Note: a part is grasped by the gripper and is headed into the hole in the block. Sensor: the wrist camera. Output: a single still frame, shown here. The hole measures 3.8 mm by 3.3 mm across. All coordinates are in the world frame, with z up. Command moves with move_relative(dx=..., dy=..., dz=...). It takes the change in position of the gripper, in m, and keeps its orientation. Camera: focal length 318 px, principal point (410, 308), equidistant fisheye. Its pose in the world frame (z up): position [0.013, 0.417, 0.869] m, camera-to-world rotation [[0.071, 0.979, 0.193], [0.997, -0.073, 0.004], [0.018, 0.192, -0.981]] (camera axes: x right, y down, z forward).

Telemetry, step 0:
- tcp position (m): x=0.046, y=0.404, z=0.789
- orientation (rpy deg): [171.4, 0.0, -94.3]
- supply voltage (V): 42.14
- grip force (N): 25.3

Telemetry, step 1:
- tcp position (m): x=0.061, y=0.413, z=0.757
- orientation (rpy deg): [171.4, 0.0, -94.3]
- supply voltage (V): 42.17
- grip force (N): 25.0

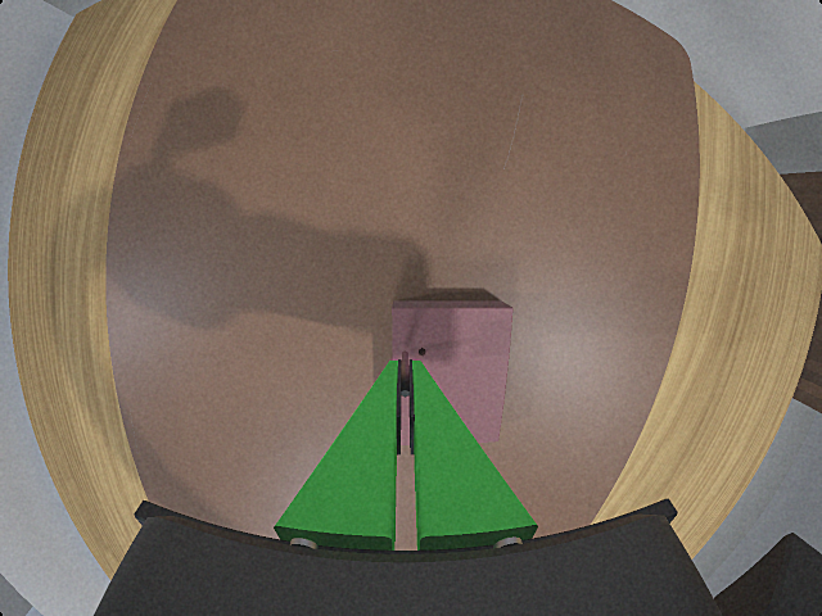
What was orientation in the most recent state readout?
[171.4, 0.0, -94.3]
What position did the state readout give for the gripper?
x=0.061, y=0.413, z=0.757
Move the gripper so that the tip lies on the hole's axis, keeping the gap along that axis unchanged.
move_relative(dx=0.000, dy=0.008, dz=0.000)
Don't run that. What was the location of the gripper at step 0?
x=0.046, y=0.404, z=0.789
